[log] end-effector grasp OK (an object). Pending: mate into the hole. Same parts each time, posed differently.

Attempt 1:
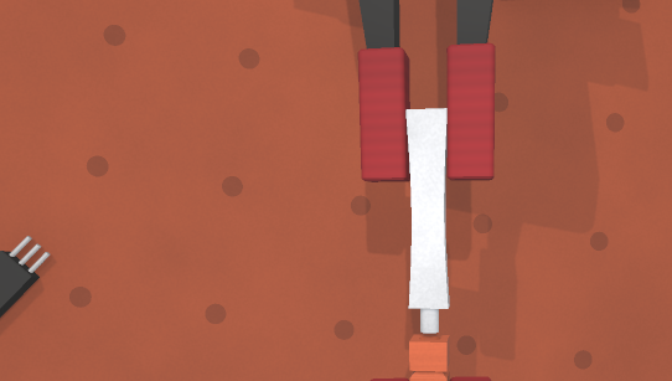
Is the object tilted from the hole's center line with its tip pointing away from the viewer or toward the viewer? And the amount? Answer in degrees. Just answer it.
0°
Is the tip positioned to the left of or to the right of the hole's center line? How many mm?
0.0 mm
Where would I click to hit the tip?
[429, 331]

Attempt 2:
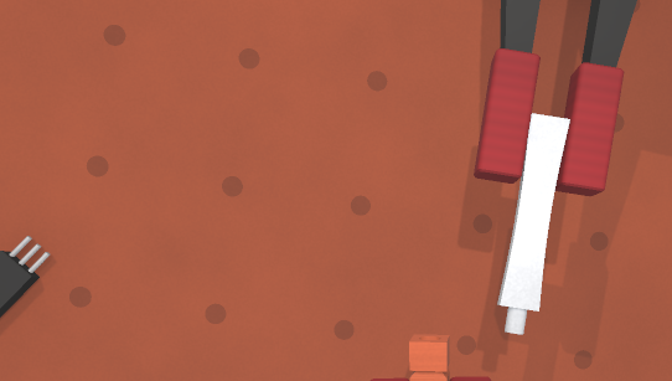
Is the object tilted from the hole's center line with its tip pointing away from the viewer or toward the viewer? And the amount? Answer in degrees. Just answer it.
Toward, 8°
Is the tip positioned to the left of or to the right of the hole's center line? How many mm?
Right, 20.9 mm
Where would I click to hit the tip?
[513, 333]

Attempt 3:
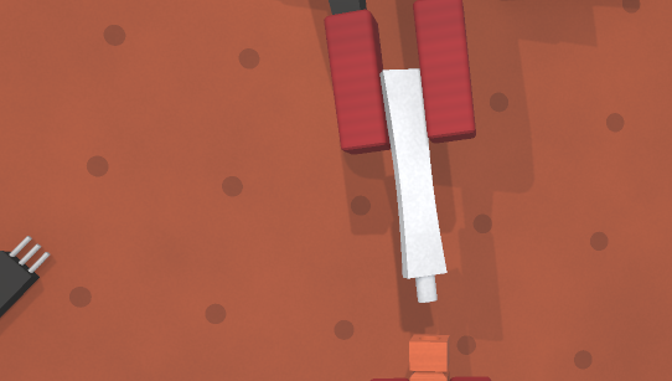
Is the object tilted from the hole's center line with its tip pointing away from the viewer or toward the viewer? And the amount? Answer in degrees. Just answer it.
Toward, 1°
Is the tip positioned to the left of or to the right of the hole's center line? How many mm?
Left, 0.4 mm
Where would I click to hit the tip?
[427, 301]

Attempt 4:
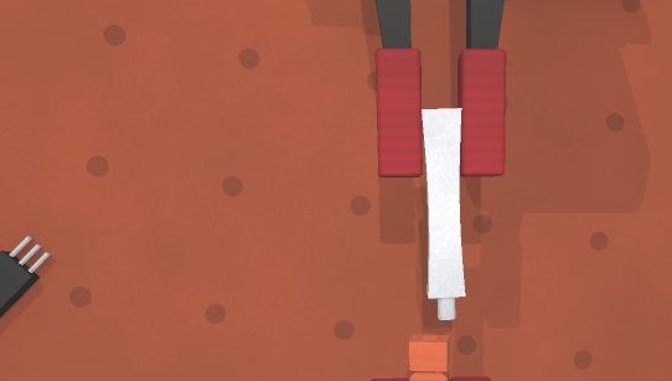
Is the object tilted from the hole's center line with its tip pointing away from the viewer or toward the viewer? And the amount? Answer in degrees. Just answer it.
Away, 5°
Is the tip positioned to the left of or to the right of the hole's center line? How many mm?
Right, 4.4 mm
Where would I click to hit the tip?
[446, 318]

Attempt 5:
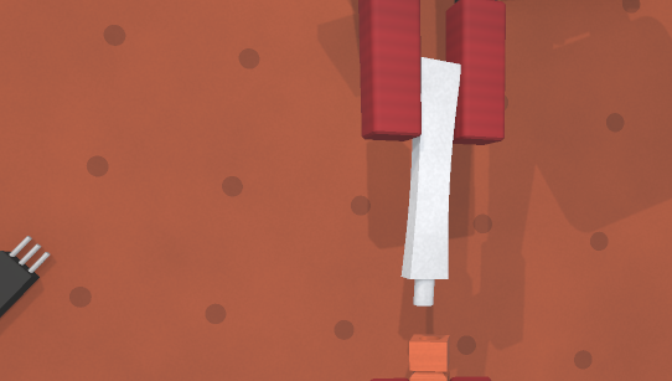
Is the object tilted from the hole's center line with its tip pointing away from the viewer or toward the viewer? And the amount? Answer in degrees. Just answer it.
0°
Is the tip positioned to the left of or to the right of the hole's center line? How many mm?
Left, 1.5 mm
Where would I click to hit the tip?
[423, 304]

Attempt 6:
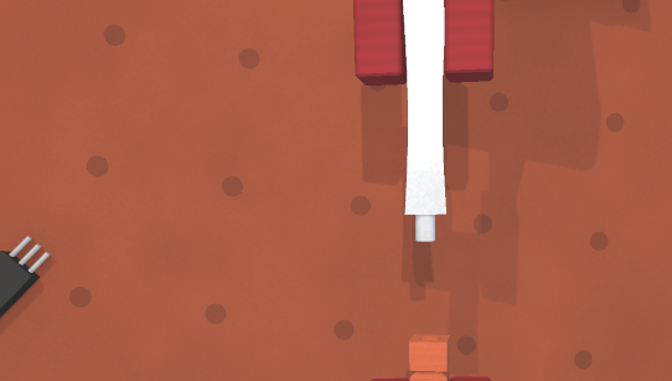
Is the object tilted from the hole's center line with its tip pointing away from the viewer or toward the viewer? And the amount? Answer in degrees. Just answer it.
0°
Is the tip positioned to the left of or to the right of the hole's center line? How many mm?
Left, 0.8 mm
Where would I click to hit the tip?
[425, 240]

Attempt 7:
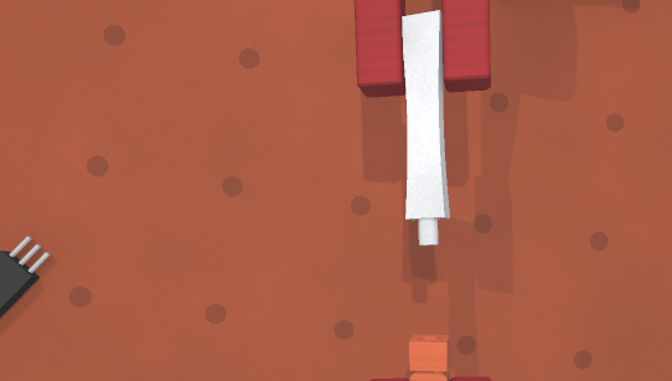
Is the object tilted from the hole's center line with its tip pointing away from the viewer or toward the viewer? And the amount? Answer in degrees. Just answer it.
Toward, 5°
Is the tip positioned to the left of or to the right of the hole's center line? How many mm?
Left, 0.1 mm
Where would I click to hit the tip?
[428, 244]

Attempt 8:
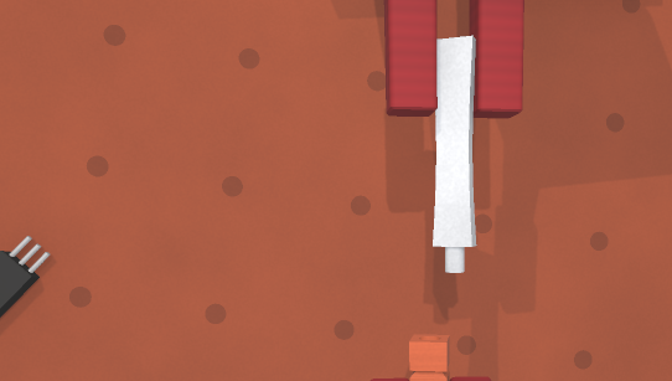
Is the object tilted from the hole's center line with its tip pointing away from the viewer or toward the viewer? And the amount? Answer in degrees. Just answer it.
0°
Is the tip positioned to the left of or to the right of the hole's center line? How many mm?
Right, 6.3 mm
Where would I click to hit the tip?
[454, 272]
